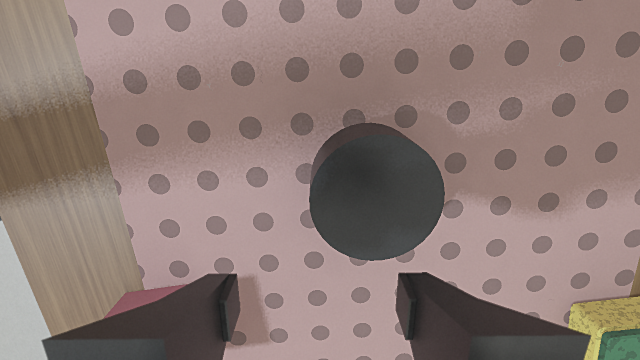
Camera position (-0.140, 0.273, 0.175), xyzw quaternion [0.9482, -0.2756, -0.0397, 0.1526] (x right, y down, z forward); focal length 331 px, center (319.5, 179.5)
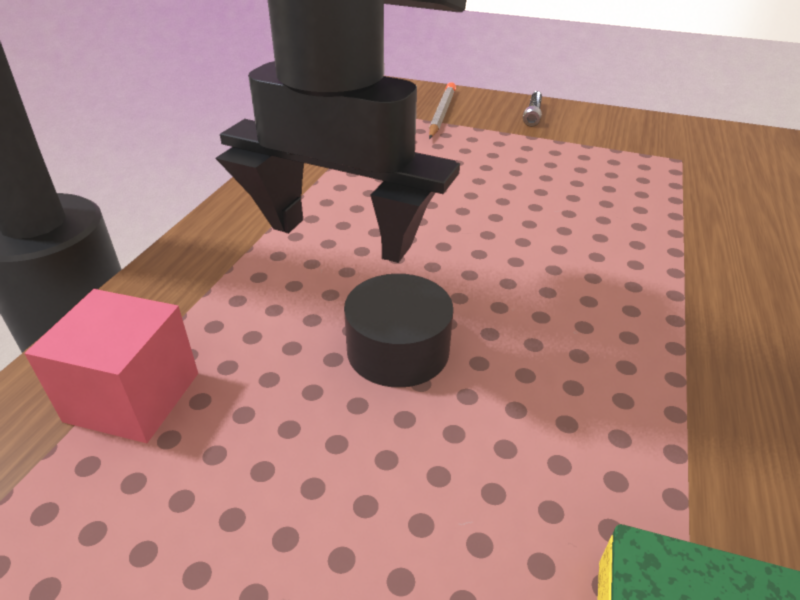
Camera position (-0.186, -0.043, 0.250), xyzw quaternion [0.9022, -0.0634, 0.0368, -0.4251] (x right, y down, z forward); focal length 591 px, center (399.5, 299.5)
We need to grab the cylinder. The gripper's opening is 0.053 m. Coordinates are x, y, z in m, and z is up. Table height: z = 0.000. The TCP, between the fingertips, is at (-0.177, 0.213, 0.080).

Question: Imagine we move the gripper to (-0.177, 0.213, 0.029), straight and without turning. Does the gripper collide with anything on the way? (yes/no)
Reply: yes

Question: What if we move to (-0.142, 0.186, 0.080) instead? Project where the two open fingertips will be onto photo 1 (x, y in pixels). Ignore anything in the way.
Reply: (368, 301) and (523, 300)

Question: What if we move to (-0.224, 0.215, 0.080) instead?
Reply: (130, 348) and (278, 347)
